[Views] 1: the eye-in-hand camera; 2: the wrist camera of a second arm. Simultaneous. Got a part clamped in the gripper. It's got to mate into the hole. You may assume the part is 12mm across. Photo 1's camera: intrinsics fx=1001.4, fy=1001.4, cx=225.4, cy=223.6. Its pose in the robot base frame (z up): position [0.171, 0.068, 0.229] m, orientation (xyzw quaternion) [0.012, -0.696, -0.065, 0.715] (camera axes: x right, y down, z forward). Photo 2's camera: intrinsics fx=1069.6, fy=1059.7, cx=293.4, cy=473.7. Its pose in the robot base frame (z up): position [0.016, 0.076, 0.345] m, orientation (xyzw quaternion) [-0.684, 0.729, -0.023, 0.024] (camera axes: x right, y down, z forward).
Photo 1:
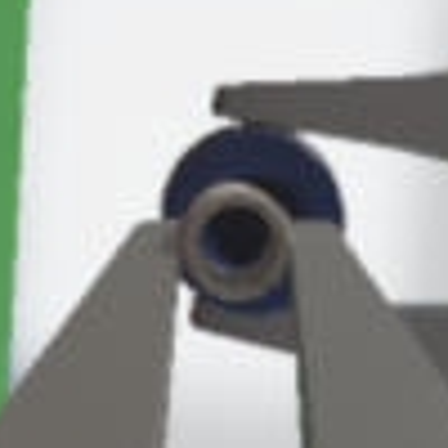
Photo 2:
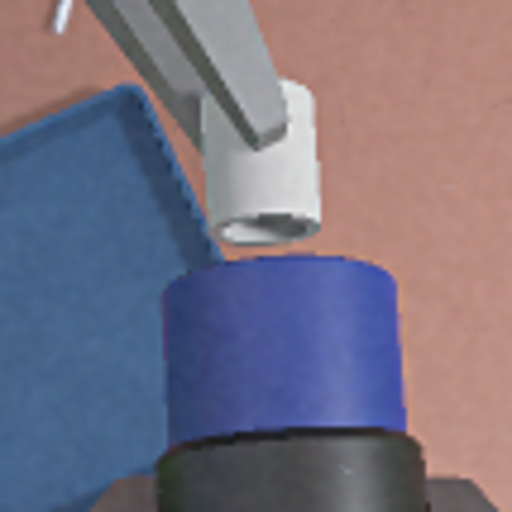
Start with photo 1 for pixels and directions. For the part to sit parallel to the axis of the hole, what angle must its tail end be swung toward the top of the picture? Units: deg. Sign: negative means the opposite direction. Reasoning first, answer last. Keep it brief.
Leading end at (232, 233)
10 mm back along its center line: (236, 241)
If it were straight, that would be at (232, 240)
The difference has a component of 0.6 px toward the bottom of the picture
At about 8.94 px/mm, that's 0.6 / 8.94 = 0.1 mm
Its tail end leans asin(0.1 / 10) = 1° that way, so its leading end points toward the top of the picture
Final answer: 1

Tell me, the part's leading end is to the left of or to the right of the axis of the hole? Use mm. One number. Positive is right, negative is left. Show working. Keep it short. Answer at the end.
Leading end at (232, 233), hole at (253, 223)
Gap along the axis ≈ 7.2 mm
Pushed straight in, it lands at (232, 228)
Its miss has a component of 20.8 px left
Scale that way ≈ 7.78 px/mm
Offset = 20.8 / 7.78 = 2.7 mm
Final answer: -2.7
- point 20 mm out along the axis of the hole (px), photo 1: (256, 236)
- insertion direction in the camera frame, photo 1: [0.01, -0.07, 1.00]
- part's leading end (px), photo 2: (265, 230)
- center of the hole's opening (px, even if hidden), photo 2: (278, 289)
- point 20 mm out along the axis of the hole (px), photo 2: (266, 105)
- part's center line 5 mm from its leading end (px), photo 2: (262, 185)
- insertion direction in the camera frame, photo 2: [0.06, 0.99, -0.10]
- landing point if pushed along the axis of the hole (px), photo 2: (269, 297)
